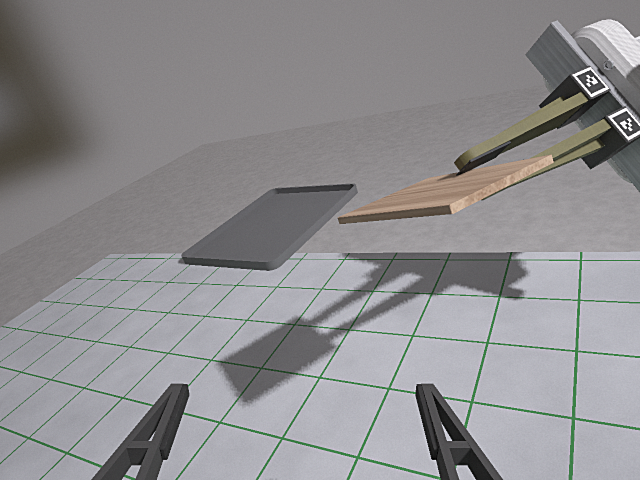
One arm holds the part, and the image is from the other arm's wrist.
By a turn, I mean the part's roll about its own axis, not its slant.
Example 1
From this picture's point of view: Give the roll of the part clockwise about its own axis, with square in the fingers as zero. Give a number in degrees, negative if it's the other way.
26
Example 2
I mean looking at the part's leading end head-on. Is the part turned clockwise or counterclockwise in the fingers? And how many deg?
clockwise, 26°
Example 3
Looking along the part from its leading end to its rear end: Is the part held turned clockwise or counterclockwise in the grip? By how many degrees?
clockwise, 26°
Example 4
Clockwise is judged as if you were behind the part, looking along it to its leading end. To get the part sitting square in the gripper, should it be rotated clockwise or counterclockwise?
clockwise
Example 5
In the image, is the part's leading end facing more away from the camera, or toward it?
toward
